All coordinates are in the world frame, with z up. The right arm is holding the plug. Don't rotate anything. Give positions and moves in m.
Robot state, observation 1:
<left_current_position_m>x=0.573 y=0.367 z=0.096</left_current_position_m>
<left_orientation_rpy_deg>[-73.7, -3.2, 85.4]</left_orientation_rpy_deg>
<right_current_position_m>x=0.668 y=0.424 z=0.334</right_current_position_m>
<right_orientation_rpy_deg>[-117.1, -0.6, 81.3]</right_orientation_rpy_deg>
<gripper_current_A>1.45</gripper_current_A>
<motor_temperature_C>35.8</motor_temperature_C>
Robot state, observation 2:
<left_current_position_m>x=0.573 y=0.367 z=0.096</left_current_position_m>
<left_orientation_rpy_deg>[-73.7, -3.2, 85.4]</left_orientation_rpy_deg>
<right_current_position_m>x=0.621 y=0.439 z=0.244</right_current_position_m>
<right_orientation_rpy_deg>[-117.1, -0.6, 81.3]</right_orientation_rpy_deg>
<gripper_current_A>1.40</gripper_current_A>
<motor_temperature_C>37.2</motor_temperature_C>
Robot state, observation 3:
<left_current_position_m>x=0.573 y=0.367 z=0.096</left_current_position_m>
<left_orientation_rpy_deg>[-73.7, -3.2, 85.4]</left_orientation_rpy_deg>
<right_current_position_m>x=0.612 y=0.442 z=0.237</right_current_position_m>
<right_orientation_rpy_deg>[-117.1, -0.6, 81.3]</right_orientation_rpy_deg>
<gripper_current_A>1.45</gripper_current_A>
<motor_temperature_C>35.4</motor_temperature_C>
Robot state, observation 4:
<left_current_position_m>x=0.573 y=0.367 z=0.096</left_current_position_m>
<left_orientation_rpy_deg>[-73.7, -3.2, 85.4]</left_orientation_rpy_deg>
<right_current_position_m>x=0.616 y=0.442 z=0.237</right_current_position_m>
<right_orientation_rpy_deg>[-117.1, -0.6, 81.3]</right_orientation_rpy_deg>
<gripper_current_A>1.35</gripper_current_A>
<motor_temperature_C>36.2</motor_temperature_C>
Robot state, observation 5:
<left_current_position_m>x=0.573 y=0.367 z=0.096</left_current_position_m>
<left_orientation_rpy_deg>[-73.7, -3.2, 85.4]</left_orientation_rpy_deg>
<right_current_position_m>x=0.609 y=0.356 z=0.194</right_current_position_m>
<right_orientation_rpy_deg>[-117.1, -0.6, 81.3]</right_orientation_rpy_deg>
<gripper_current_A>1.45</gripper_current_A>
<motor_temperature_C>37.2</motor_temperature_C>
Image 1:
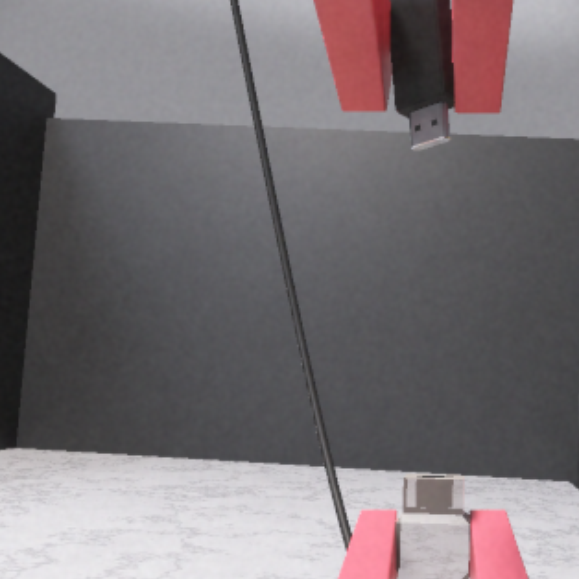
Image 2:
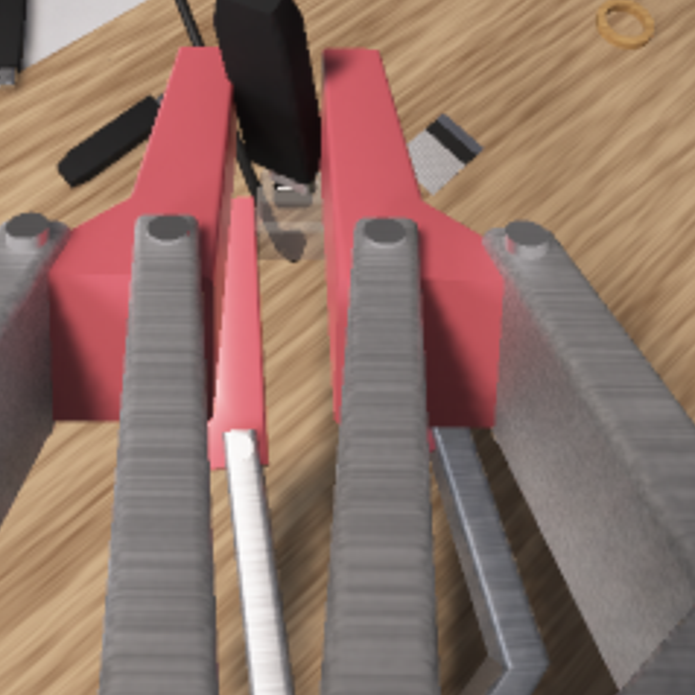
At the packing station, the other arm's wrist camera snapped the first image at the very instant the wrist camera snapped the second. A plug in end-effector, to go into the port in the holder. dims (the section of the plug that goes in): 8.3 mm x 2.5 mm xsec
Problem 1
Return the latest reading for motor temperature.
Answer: 37.2 C
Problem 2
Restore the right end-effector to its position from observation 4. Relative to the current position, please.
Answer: x=0.007 y=0.086 z=0.043
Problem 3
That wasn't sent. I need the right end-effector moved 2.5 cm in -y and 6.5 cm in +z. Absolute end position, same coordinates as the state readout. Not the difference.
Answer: x=0.609 y=0.331 z=0.259
